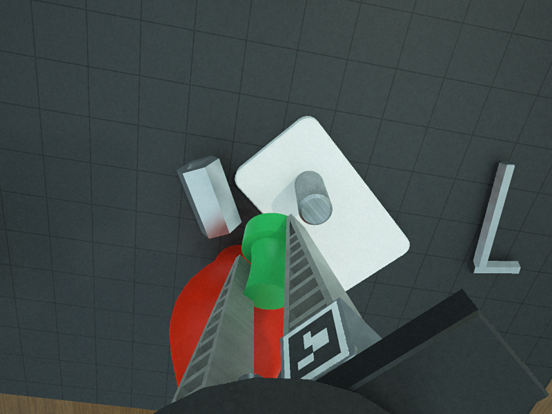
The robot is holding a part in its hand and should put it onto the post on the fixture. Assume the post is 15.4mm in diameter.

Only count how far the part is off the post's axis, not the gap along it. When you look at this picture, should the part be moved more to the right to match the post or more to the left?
right
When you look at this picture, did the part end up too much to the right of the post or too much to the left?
left
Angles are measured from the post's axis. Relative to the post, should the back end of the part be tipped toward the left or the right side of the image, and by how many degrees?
Toward the right side, 8 degrees
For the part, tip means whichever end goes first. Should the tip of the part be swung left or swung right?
It should be swung left.
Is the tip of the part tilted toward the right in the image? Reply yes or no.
yes
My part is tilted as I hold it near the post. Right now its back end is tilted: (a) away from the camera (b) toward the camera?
a
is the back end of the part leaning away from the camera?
yes
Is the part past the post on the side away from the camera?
Yes
